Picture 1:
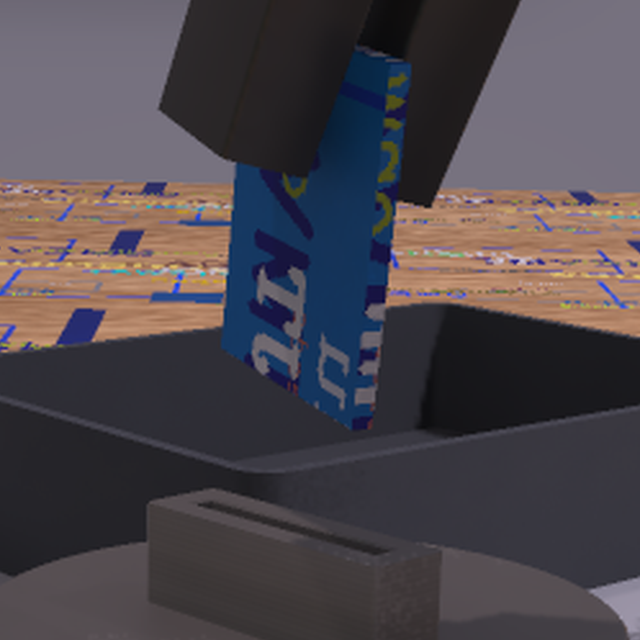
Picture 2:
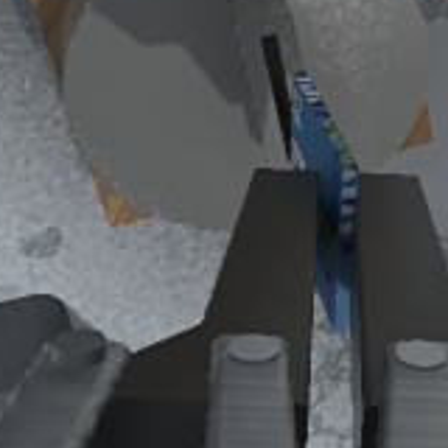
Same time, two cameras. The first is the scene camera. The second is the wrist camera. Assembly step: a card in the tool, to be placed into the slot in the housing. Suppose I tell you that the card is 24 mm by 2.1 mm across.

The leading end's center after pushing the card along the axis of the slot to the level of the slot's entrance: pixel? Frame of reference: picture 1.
(289, 525)
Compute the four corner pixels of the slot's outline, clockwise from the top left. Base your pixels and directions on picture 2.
(260, 38), (276, 34), (302, 157), (288, 161)
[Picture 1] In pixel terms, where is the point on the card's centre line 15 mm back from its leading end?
(308, 228)
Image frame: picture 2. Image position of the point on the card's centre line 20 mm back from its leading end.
(325, 206)
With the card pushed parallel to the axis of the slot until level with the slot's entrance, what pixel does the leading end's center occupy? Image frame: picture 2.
(282, 100)
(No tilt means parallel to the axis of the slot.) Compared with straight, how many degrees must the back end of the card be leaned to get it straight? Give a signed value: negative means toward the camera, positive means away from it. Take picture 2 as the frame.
+8°
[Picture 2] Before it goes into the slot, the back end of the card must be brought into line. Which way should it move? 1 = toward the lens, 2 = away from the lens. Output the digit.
2
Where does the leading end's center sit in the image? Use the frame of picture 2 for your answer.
(296, 144)
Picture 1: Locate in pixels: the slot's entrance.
(289, 525)
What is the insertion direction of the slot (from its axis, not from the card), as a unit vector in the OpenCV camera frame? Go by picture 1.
[-0.02, 0.96, 0.28]
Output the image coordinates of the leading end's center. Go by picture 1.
(292, 387)
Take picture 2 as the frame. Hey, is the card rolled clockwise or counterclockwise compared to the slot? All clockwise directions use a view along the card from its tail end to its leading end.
clockwise
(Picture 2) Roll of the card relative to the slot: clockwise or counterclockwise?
clockwise
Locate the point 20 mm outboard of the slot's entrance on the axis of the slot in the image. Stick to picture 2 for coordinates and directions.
(305, 169)
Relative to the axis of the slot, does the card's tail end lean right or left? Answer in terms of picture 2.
right
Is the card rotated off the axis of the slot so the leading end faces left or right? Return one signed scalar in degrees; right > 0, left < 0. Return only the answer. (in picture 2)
-3
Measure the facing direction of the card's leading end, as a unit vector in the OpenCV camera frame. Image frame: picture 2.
[-0.26, -0.35, 0.90]
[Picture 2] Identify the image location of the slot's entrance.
(282, 100)
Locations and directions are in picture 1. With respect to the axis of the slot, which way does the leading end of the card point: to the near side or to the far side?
far side
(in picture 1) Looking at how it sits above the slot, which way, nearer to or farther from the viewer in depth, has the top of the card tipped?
Toward the viewer
